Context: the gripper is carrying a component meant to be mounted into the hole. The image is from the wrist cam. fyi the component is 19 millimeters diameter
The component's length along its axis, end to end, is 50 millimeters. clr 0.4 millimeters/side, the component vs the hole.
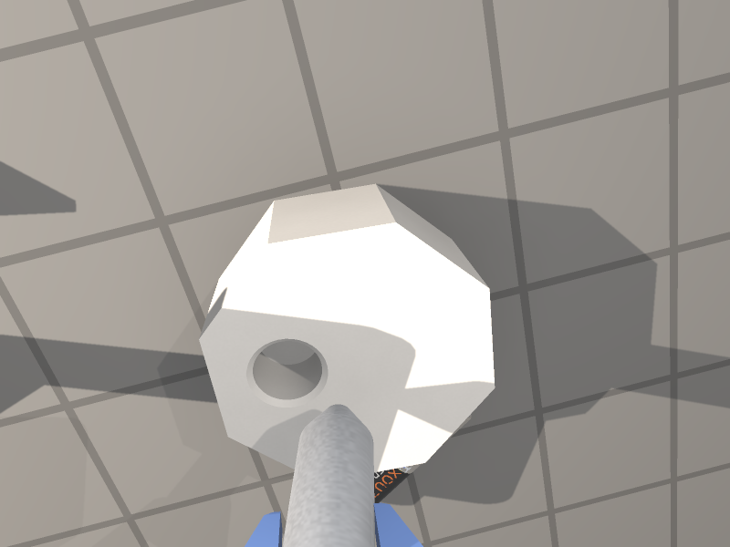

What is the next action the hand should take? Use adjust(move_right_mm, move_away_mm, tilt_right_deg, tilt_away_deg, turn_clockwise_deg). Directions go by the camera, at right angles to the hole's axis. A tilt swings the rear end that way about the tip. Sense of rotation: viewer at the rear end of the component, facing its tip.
adjust(-13.7, -6.8, 6, -2, 0)
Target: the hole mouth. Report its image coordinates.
(287, 374)
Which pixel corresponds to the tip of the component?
(338, 415)
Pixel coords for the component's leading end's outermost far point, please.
(338, 426)
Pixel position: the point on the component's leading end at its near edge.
(338, 404)
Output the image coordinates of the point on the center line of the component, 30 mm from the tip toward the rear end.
(332, 501)
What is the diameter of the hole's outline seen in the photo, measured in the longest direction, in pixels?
70 px
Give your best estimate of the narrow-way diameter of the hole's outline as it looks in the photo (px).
59 px
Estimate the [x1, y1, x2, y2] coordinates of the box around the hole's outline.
[252, 344, 322, 403]
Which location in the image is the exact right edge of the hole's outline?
(322, 372)
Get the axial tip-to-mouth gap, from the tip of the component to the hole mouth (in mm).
11.3 mm
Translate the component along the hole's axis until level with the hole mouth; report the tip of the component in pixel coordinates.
(335, 391)
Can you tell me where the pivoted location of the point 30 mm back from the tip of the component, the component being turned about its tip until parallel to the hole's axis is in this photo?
(347, 498)
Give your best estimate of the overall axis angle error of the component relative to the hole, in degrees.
7°
